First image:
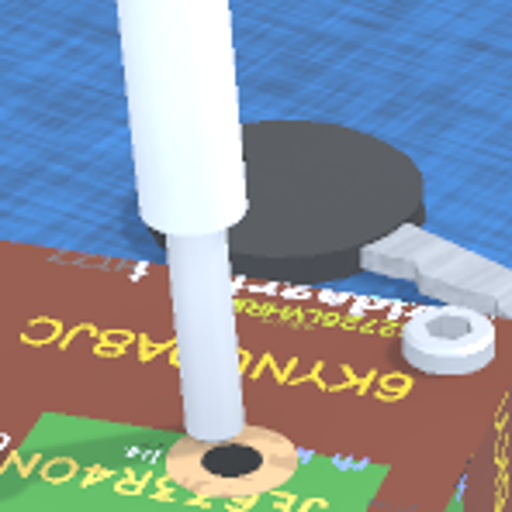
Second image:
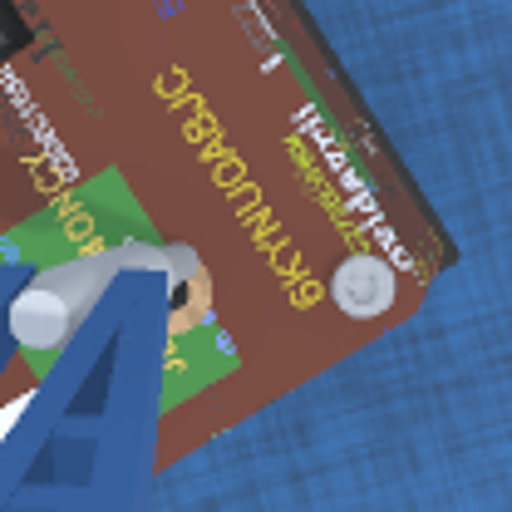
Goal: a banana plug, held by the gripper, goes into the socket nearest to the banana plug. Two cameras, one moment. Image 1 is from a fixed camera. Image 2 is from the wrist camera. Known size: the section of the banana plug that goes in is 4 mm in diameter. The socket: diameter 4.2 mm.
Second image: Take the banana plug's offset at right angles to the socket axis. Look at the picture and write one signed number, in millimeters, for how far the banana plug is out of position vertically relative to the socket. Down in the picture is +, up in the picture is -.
-3 mm
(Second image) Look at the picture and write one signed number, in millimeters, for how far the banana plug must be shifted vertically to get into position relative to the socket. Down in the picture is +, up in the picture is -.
+3 mm
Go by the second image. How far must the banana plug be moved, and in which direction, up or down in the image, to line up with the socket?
3 mm down
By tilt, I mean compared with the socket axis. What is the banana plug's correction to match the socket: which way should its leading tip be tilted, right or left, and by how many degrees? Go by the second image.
Left, 2 degrees
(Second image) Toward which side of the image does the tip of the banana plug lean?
Right
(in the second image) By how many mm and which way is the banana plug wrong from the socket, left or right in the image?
1 mm right
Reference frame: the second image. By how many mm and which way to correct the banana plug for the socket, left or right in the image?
1 mm left
